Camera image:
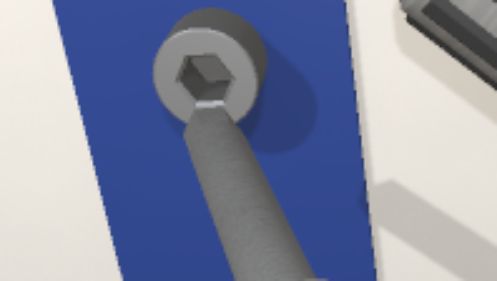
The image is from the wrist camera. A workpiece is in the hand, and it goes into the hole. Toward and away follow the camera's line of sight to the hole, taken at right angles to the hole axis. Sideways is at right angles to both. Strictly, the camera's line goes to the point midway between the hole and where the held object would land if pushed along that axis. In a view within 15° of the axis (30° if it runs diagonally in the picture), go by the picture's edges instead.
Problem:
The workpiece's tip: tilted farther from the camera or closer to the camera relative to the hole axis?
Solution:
Farther

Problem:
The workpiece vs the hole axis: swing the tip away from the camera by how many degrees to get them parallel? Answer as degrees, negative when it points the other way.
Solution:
-13
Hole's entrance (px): [205, 80]
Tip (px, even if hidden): [210, 130]
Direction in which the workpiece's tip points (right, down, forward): [-0.30, -0.46, 0.84]
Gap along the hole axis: 19.9 mm
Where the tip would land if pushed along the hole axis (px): [229, 88]
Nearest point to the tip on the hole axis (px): [184, 121]
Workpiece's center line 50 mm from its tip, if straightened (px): [146, 271]
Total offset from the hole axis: 4.7 mm
